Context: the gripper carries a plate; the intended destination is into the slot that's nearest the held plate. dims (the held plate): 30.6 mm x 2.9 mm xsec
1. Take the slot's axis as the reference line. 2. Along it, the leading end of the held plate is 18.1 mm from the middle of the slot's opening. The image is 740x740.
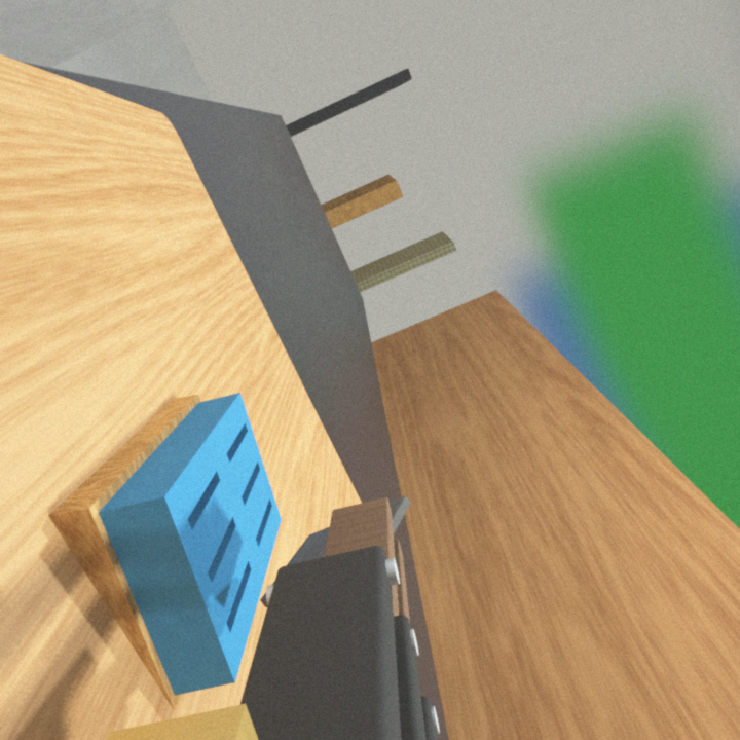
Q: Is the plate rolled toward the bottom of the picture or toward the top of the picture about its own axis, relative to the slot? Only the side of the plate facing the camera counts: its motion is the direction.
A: Up
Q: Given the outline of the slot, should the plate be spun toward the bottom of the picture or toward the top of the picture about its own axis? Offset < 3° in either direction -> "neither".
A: neither
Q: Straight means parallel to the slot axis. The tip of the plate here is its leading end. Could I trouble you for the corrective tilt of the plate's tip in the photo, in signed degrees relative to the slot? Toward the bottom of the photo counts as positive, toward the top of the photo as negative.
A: -5°
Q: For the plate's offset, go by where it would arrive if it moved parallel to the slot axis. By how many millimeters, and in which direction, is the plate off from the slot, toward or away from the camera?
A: 4 mm toward the camera
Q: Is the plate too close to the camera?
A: Yes.
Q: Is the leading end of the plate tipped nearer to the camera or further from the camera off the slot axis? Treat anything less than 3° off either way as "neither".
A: Further
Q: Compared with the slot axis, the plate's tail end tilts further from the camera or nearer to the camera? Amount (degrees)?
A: Nearer, 32°
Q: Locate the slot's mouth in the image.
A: (239, 594)
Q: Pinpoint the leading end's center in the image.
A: (288, 568)
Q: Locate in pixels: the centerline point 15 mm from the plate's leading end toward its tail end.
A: (321, 556)
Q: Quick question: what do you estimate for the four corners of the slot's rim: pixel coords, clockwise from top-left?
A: (248, 560), (251, 569), (230, 633), (226, 623)
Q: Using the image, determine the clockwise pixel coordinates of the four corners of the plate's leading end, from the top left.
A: (308, 535), (313, 541), (265, 608), (259, 600)
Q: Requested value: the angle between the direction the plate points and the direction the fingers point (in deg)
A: 66°
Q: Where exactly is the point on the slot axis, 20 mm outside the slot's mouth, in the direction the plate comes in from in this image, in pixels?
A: (300, 580)
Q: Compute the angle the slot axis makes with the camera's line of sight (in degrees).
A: 70°
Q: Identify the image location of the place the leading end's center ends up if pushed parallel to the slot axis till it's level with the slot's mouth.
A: (233, 581)
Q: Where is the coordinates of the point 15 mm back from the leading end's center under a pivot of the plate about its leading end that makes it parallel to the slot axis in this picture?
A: (334, 558)
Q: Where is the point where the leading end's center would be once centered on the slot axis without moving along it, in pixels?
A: (294, 582)
